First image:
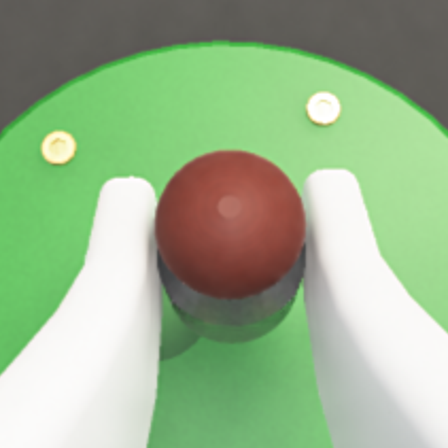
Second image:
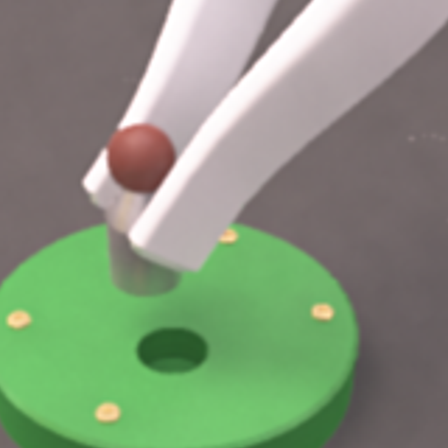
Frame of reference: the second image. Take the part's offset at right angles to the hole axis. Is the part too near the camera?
No
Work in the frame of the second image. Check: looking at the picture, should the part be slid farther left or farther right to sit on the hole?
Farther right
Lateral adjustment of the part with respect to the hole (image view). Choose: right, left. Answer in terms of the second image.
Right
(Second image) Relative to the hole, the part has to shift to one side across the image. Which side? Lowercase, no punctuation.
right
